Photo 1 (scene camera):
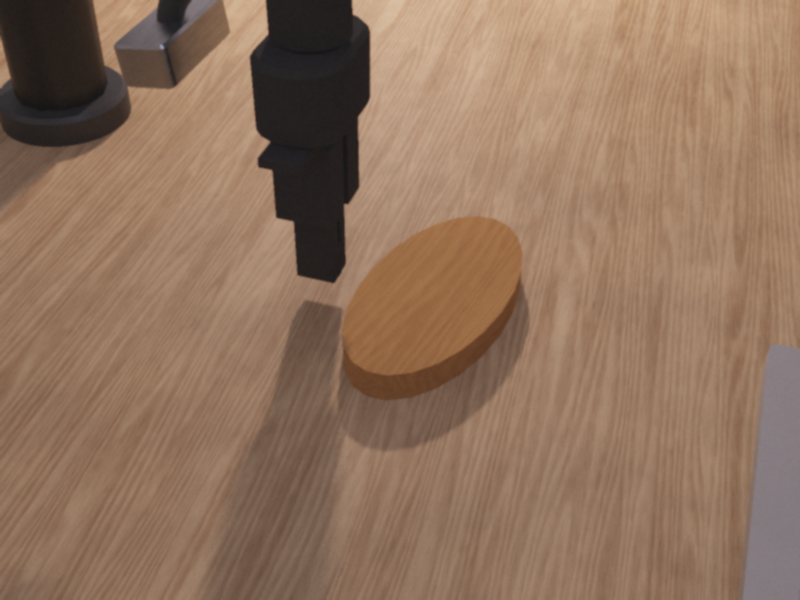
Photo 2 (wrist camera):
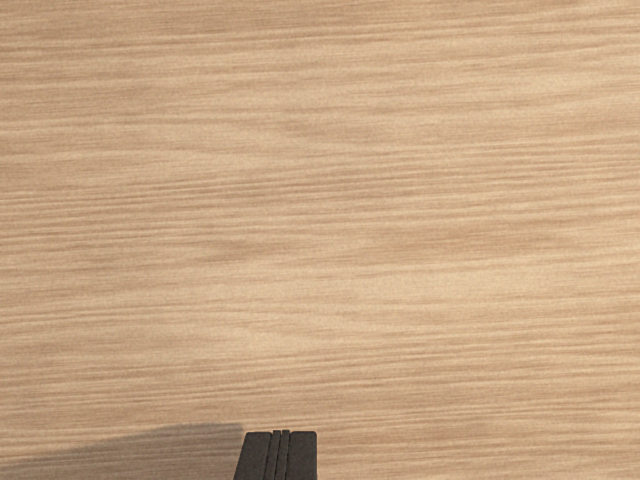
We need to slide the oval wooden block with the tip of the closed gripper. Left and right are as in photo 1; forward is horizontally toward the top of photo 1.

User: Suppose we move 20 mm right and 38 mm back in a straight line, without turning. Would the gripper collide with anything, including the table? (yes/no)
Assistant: yes
